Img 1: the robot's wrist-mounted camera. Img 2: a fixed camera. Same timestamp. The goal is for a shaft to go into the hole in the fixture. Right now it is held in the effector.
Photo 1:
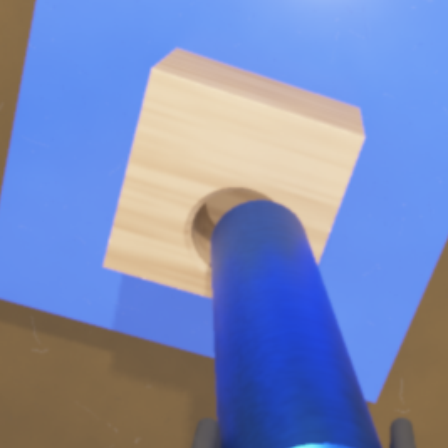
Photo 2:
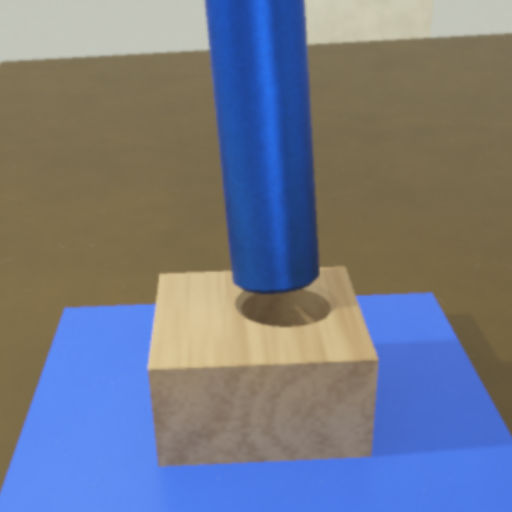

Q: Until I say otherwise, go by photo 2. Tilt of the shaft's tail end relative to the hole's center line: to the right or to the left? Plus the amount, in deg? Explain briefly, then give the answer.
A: Tip at (276, 282)
50 mm back along its center line: (264, 130)
If it were straight, that would be at (275, 134)
The difference has a component of 11.1 px to the left
At about 3.21 px/mm, that's 11.1 / 3.21 = 3.5 mm
Its tail end leans asin(3.5 / 50) = 4° that way, so its tip points to the right
Answer: left, 4°
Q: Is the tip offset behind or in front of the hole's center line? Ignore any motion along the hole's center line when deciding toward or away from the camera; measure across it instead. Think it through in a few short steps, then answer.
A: Photo 2: tip at (276, 282), hole at (285, 302)
Photo 1: tip at (258, 242), hole at (237, 237)
Let g be the gap along the axis, d the offset away from photo 2's camera, and s the offset to the right in photo 2
s ≈ -3.2 mm
In photo 2 it looks 6.8 mm out along the axis: 0.89 g + 0.46 d = 6.8
In photo 1 it looks 6.5 mm across the axis (right is positive): 0.99 d - 0.11 s = 6.5
Solving: g = 4.4 mm, d = 6.2 mm
Answer: behind
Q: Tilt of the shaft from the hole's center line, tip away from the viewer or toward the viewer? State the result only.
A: toward
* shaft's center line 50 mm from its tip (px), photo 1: (274, 325)
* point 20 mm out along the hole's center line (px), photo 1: (229, 266)
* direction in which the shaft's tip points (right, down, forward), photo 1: [-0.17, -0.35, 0.92]
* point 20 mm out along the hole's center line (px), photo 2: (285, 247)
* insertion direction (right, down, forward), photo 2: [0.02, 0.85, 0.52]
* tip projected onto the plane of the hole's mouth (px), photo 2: (276, 294)
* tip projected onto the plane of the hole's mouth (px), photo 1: (259, 236)
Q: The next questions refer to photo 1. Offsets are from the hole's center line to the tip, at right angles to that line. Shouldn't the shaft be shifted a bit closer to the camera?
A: No
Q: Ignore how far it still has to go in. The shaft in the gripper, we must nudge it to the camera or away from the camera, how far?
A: Away from the camera, 2.3 mm.
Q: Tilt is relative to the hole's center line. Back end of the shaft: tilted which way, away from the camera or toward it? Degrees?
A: Toward the camera, 3°
